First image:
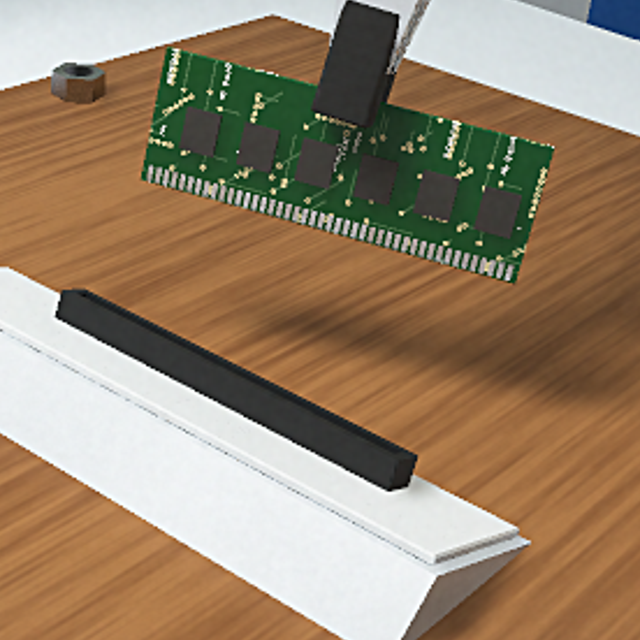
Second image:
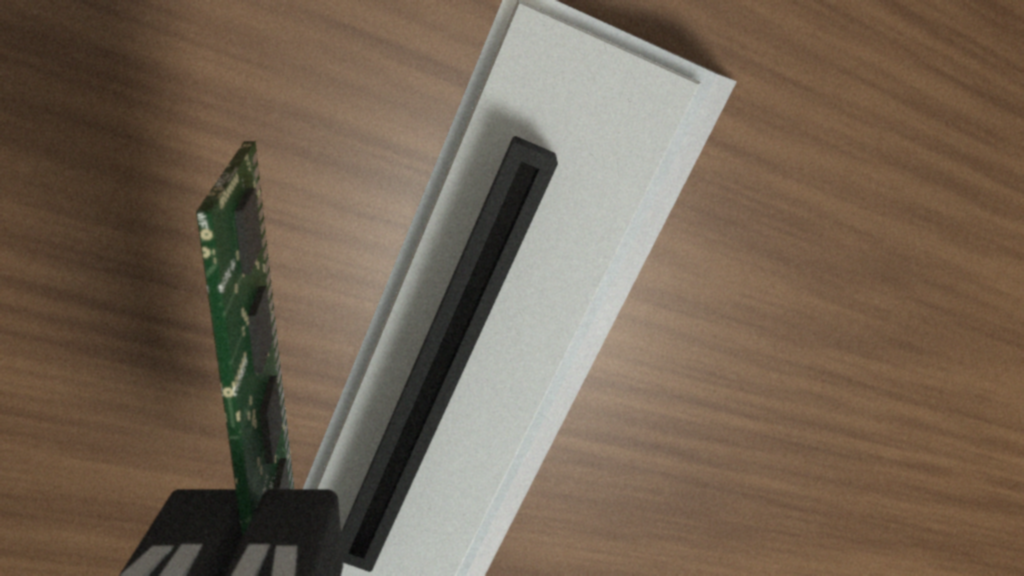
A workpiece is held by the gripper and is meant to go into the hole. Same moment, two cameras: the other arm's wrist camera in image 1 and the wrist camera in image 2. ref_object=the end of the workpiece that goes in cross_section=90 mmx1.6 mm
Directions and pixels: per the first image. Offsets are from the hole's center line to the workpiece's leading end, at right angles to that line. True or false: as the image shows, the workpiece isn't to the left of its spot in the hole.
True
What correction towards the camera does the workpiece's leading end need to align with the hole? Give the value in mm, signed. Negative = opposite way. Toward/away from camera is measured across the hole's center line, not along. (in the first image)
20
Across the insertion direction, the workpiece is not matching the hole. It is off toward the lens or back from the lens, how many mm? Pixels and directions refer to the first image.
Back from the lens, 20 mm.
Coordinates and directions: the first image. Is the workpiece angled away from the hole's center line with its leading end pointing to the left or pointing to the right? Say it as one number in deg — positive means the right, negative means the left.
3.8
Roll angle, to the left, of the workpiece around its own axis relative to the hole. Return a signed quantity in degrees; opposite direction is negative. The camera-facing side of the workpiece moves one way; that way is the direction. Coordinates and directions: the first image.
-23.4
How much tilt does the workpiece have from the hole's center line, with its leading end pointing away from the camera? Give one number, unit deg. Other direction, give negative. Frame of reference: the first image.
5.8
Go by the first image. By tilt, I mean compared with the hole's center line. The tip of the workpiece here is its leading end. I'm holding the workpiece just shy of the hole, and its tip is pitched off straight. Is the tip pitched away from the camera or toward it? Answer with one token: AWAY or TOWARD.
AWAY
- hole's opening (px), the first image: (227, 367)
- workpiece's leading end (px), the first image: (323, 230)
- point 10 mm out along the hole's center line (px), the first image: (240, 325)
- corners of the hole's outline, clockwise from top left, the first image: (76, 293), (87, 293), (401, 451), (392, 453)
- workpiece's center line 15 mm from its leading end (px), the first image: (338, 167)
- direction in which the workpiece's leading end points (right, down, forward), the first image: [-0.20, 0.92, 0.32]
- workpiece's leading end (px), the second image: (281, 418)
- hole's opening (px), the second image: (435, 377)
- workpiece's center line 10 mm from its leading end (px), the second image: (273, 453)
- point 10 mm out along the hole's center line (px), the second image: (431, 400)
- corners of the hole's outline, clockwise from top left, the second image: (520, 162), (539, 170), (364, 558), (348, 552)
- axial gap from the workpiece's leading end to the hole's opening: 32 mm
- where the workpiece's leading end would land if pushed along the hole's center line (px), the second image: (322, 337)
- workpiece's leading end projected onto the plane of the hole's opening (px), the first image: (282, 360)
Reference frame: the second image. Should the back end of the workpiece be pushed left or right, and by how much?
Left, 6.9°
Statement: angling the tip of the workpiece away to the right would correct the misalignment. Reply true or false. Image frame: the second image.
true
